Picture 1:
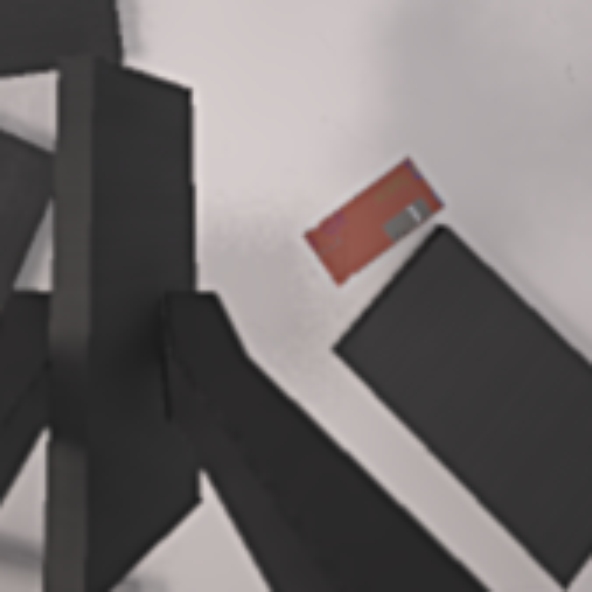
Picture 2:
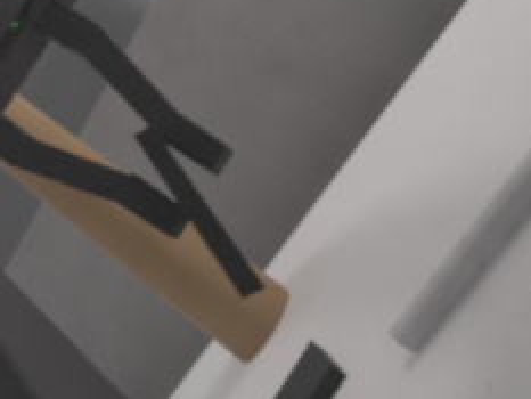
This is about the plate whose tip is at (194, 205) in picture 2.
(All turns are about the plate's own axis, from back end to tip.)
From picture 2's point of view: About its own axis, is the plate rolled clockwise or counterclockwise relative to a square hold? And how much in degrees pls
26 degrees clockwise
